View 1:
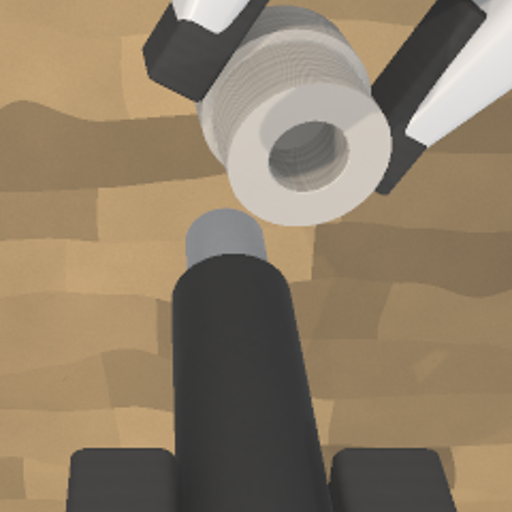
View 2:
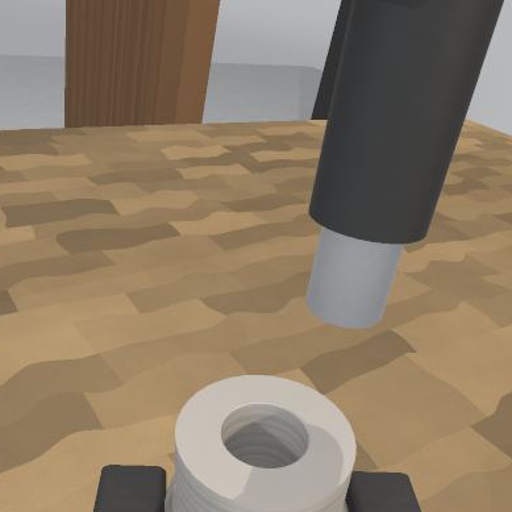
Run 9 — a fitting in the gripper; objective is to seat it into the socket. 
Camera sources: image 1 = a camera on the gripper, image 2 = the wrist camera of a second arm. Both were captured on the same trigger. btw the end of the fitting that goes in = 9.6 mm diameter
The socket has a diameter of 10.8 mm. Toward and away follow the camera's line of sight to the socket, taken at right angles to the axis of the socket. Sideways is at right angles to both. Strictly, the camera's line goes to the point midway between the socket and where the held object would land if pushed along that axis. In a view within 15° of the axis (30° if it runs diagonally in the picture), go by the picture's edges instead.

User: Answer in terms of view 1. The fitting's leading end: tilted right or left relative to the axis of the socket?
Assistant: Right
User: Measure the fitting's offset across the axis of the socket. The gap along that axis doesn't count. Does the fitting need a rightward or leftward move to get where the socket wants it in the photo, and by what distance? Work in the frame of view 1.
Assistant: Rightward, 13.7 mm
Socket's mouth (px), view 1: [309, 158]
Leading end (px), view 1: [224, 238]
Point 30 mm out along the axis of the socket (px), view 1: [379, 302]
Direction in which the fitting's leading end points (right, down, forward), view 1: [0.02, -0.56, 0.83]
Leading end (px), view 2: [342, 309]
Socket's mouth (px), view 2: [264, 432]
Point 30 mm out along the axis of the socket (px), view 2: [292, 202]
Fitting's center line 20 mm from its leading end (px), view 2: [386, 148]
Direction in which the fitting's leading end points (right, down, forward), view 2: [-0.10, 0.85, 0.51]
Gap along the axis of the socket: 11.9 mm
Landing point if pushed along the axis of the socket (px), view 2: [328, 381]
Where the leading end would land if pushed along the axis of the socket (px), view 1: [209, 187]
